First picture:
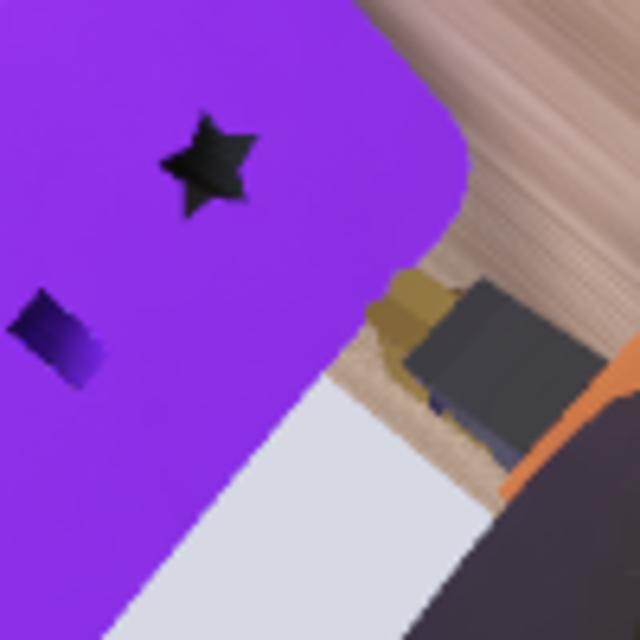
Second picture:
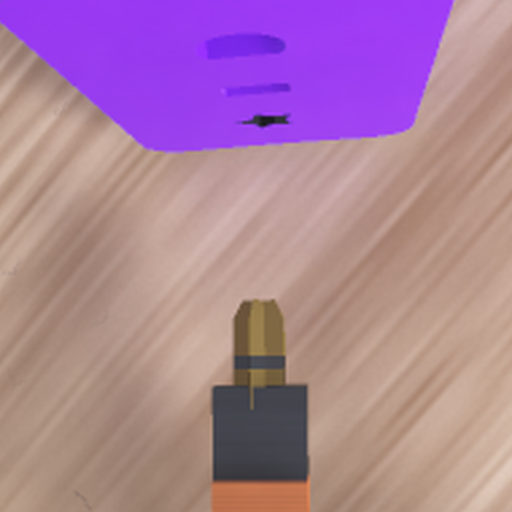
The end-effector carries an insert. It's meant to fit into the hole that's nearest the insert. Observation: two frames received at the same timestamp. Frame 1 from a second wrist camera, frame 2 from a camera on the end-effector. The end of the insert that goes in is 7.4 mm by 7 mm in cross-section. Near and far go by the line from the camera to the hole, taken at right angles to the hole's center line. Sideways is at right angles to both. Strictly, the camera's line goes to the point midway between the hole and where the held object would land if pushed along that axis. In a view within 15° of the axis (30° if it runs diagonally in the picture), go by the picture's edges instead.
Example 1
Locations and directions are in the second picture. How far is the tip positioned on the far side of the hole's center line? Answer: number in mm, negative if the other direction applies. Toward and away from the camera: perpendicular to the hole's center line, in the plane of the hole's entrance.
-0.8
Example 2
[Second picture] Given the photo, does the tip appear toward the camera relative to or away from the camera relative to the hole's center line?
Toward
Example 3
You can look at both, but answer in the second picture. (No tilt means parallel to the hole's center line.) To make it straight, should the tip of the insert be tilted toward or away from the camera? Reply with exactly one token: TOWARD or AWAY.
TOWARD
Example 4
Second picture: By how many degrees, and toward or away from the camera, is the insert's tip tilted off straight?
2 degrees, away from the camera.
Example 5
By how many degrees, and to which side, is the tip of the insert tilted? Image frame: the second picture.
3° to the right
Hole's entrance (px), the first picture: [210, 166]
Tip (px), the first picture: [396, 307]
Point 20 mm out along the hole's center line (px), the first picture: [343, 247]
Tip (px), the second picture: [260, 300]
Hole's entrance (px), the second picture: [267, 120]
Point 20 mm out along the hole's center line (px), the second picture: [277, 262]
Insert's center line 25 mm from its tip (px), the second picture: [262, 483]
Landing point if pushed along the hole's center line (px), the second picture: [249, 120]
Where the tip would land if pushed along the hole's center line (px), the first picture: [221, 197]
